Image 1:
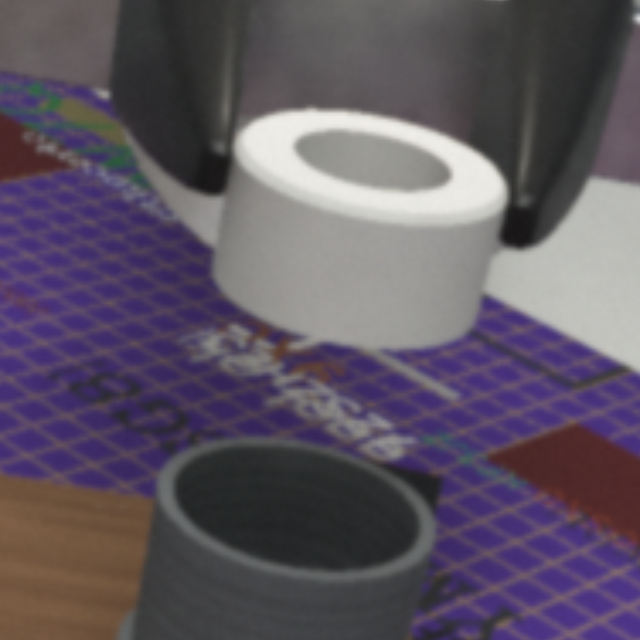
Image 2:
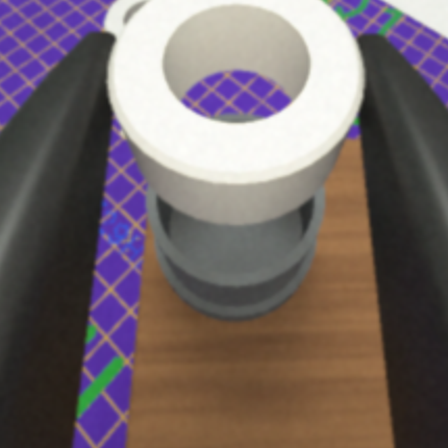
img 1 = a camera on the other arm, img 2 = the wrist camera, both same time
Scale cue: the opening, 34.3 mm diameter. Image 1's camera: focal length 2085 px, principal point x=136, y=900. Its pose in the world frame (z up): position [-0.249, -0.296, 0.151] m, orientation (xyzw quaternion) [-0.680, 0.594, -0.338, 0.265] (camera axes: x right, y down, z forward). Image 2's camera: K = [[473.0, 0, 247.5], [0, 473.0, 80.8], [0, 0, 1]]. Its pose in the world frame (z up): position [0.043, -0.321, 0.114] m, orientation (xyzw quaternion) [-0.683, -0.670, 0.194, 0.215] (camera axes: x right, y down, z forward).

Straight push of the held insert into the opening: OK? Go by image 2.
Yes. It's lined up and straight, so slide it straight in.
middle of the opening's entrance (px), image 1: x=297, y=505
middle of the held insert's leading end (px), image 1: x=344, y=288
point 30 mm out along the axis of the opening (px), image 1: x=342, y=298
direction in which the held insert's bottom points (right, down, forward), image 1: [-0.14, 0.76, 0.63]
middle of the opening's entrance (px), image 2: x=236, y=190
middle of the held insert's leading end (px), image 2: x=236, y=119
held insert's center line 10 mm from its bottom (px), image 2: x=236, y=85
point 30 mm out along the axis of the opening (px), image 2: x=236, y=124
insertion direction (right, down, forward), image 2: [-0.02, 0.55, 0.83]
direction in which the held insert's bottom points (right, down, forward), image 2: [-0.02, 0.56, 0.83]
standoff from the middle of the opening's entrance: 31.3 mm
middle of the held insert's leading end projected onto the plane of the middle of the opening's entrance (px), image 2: x=236, y=190
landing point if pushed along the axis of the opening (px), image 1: x=297, y=505
